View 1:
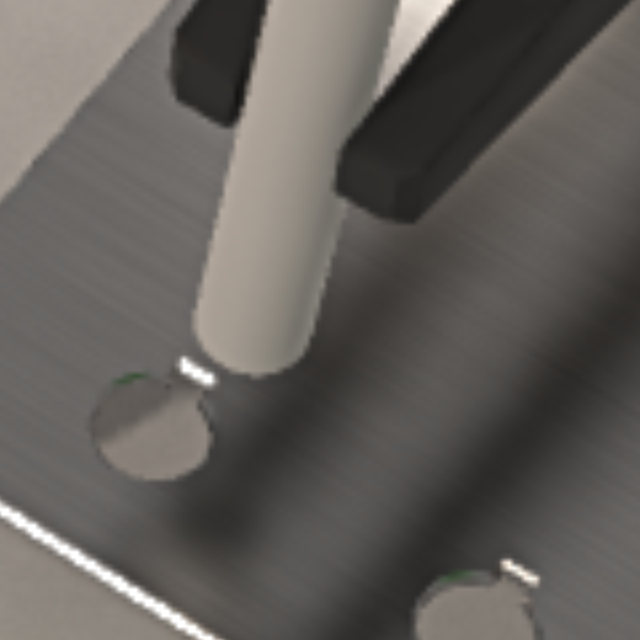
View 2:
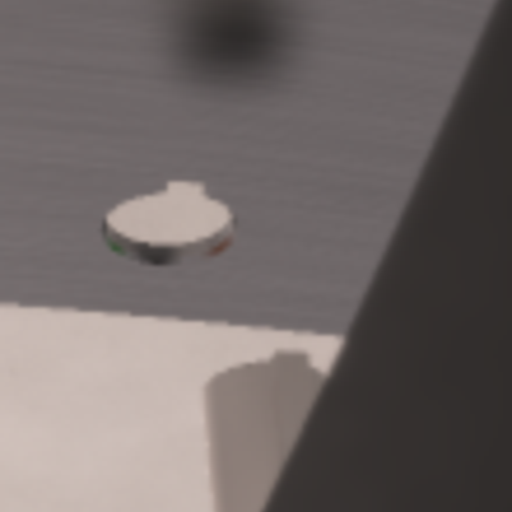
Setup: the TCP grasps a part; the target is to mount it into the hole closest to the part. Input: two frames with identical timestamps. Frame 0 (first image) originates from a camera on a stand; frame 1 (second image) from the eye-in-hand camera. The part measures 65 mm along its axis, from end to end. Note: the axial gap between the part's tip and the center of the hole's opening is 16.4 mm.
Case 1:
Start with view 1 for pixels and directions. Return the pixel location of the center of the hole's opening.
[152, 426]

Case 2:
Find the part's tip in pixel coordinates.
[252, 325]

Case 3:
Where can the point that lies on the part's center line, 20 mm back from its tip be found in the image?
[283, 201]

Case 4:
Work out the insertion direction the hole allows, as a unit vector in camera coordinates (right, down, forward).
[-0.03, 0.53, 0.85]

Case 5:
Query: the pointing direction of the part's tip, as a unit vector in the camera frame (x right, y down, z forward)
[-0.06, 0.51, 0.86]

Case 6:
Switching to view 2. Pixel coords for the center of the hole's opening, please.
[170, 230]

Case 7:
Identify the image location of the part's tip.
[266, 389]

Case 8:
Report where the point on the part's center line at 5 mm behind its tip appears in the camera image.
[272, 448]

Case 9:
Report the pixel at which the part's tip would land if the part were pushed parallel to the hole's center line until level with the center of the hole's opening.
[250, 209]

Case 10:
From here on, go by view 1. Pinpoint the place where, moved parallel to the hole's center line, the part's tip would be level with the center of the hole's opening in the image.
[233, 424]

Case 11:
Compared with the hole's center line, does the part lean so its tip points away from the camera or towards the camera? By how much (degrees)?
1 deg away

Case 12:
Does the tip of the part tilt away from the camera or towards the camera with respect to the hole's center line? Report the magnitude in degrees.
1 deg away

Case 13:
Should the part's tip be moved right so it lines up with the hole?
No

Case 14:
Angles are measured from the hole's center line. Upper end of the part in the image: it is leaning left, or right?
right

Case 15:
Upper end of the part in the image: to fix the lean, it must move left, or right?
left

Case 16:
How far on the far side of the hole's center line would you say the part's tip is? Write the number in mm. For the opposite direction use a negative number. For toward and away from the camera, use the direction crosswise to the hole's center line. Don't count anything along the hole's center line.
1.7

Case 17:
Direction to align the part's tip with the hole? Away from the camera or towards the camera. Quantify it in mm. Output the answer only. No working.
1.7 mm towards

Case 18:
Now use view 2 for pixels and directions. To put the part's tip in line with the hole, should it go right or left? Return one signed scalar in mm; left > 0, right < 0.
6.7

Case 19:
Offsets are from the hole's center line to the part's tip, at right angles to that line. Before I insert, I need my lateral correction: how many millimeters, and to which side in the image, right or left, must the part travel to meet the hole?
6.7 mm, left

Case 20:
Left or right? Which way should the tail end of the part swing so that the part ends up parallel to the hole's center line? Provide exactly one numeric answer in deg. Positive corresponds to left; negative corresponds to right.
2
